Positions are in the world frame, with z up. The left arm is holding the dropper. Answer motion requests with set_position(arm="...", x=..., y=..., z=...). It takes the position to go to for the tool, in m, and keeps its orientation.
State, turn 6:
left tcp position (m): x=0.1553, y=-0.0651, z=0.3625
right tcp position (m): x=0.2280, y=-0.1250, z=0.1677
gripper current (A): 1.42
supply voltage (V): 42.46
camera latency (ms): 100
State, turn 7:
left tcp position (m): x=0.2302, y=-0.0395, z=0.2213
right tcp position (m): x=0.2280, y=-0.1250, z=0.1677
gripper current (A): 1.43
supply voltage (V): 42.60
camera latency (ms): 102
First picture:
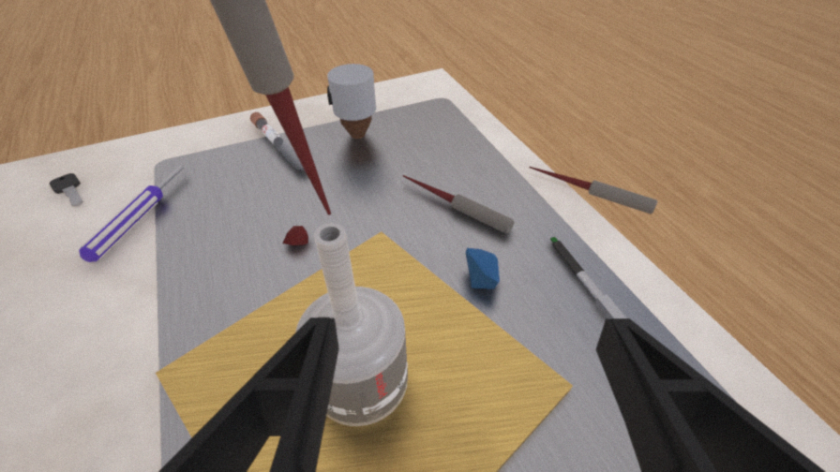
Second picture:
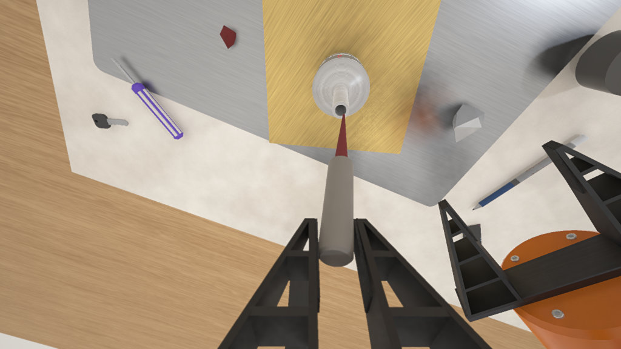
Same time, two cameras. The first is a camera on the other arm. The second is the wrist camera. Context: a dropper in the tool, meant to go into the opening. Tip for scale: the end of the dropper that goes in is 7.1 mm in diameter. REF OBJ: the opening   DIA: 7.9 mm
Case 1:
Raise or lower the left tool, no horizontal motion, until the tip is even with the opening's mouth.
set_position(arm="left", x=0.2302, y=-0.0395, z=0.2100)

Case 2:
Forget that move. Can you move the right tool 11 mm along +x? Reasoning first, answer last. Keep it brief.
Now at x=0.2280, y=-0.1250, z=0.1677
Move by x=0.0110, y=0.0000, z=0.0000
x: 0.2280 + 0.0110 = 0.2390
y: -0.1250 + 0.0000 = -0.1250
z: 0.1677 + 0.0000 = 0.1677
Answer: set_position(arm="right", x=0.2390, y=-0.1250, z=0.1677)

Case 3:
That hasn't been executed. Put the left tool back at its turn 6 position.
set_position(arm="left", x=0.1553, y=-0.0651, z=0.3625)
